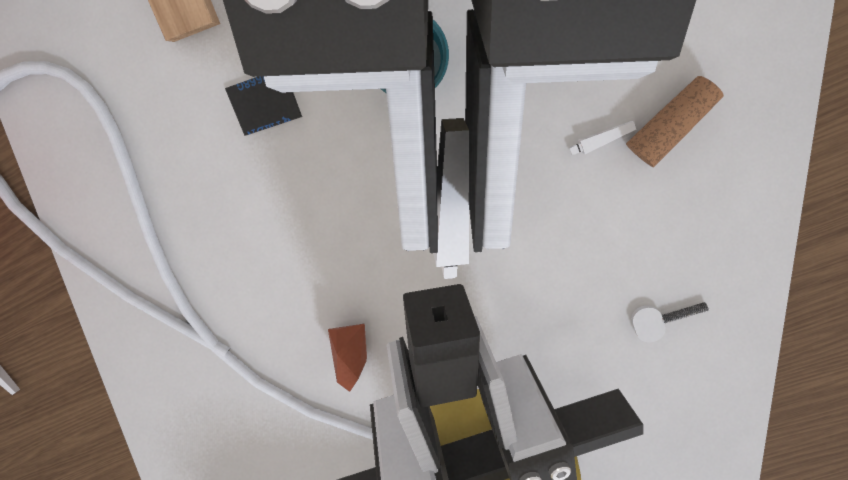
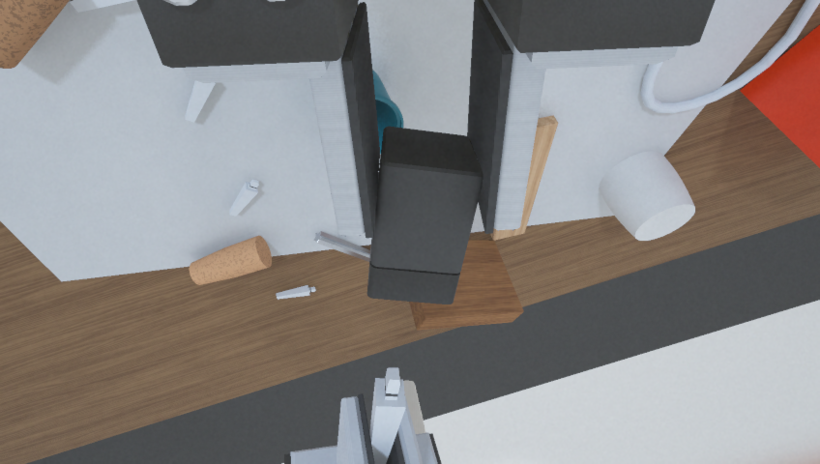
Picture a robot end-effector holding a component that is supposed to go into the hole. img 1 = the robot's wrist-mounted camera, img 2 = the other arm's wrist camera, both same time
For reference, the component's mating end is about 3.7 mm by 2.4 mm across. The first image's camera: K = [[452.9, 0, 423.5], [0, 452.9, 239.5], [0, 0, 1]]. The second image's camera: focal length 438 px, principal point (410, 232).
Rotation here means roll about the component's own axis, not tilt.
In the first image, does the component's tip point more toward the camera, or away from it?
away
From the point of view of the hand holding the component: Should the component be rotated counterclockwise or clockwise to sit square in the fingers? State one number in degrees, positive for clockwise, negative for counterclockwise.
9
